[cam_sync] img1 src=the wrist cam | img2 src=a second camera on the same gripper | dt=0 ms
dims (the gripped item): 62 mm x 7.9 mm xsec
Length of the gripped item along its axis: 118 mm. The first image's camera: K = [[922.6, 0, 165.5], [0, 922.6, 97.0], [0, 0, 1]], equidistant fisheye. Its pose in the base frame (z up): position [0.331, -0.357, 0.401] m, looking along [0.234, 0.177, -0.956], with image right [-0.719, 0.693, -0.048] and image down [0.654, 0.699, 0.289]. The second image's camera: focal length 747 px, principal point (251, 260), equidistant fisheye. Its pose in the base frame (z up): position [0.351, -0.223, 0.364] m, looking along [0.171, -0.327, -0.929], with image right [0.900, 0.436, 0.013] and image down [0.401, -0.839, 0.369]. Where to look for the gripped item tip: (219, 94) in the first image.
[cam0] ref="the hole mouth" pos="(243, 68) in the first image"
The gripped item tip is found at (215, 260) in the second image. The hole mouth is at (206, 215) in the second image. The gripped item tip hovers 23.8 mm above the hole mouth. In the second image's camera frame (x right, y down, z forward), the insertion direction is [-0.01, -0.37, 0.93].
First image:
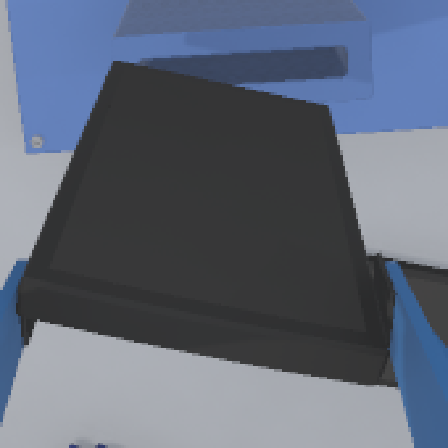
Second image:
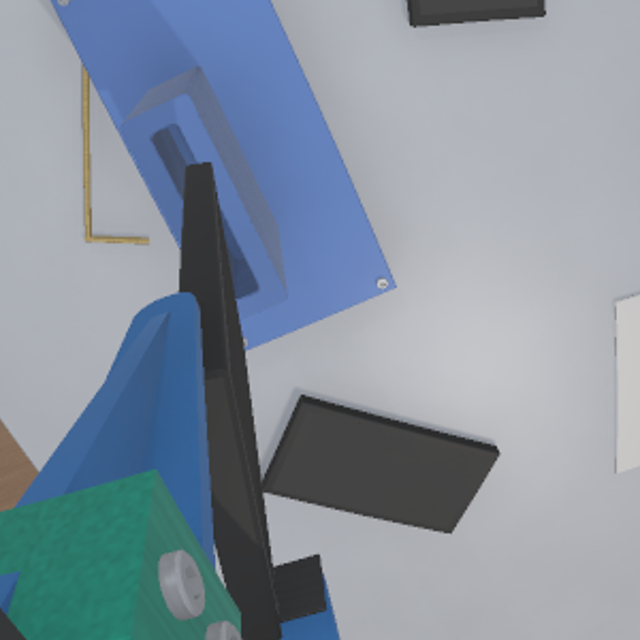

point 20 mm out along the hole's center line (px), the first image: (245, 87)
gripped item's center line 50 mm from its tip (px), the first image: (214, 168)
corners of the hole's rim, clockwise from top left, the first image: (137, 60), (347, 46), (348, 77), (139, 90)
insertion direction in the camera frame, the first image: [0.05, -0.29, 0.96]
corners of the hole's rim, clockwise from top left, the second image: (149, 136), (176, 123), (260, 290), (234, 301)
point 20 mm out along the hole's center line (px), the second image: (203, 236)
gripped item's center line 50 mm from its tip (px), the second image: (221, 338)
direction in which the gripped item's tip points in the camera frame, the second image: [-0.07, -0.38, 0.92]
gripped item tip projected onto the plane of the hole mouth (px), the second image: (218, 234)
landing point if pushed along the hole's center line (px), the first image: (218, 72)
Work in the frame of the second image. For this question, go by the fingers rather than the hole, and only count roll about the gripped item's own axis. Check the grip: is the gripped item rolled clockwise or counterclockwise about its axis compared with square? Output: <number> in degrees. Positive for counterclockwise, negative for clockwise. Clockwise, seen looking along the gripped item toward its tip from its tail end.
-12
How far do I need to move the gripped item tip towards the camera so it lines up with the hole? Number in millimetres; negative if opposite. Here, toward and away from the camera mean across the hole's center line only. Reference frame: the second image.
+6.0
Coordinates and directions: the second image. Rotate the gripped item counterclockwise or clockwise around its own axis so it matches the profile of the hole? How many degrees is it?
counterclockwise, 16°
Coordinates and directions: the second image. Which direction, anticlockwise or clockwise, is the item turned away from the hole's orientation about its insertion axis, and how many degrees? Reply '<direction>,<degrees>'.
clockwise,16
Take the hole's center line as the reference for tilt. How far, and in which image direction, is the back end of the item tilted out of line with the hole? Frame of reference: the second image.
3° to the right
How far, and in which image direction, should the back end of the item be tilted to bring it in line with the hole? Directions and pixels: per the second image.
3° to the left
